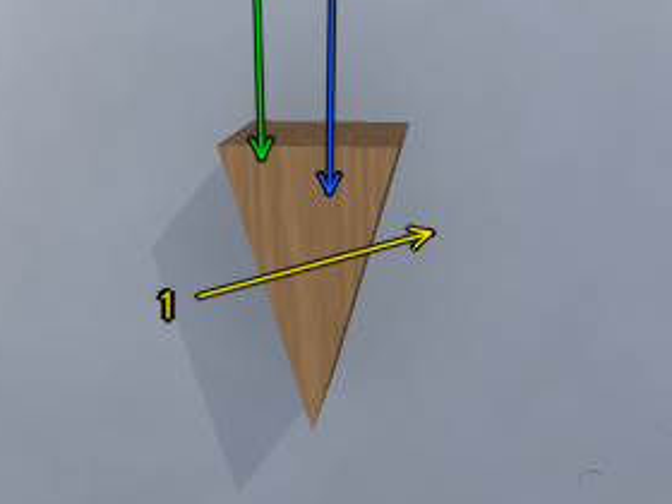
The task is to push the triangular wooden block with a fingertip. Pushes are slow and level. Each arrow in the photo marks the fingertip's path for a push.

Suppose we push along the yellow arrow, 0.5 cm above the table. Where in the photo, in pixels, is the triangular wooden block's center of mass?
(321, 224)

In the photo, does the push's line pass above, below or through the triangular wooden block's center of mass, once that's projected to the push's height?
Below it

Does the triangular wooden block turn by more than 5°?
Yes
